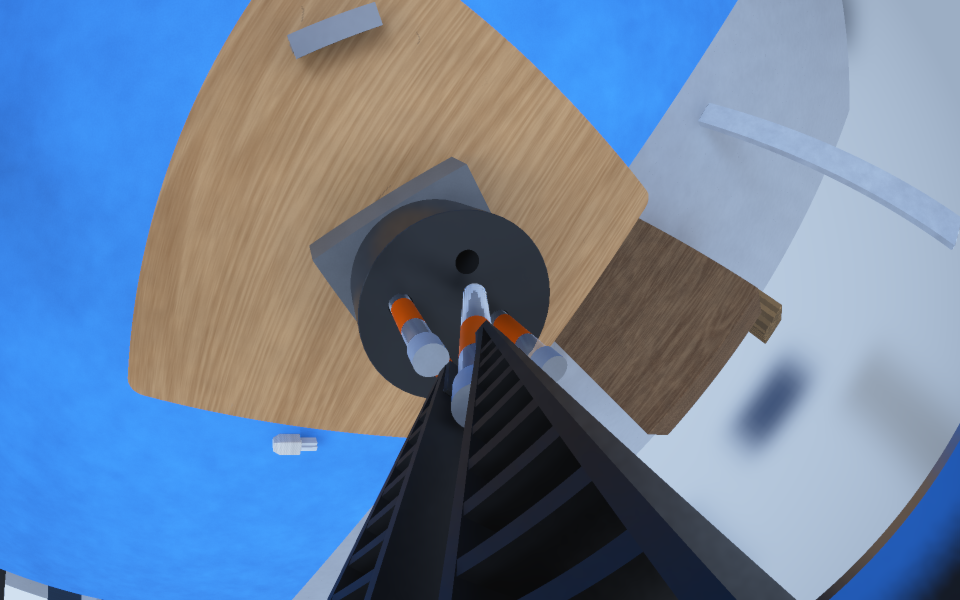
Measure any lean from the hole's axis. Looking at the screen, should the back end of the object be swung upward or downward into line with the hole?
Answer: downward
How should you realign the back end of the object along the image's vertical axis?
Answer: Tilt it down
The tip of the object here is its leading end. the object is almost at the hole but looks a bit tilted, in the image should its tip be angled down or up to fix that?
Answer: its tip should be angled up.
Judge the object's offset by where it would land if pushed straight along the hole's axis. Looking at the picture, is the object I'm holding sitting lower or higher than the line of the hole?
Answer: lower
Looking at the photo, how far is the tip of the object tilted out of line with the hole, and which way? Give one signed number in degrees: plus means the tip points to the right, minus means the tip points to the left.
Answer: 20°
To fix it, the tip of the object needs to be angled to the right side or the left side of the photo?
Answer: It needs to be angled to the left side.
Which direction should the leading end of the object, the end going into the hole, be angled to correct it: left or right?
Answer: left
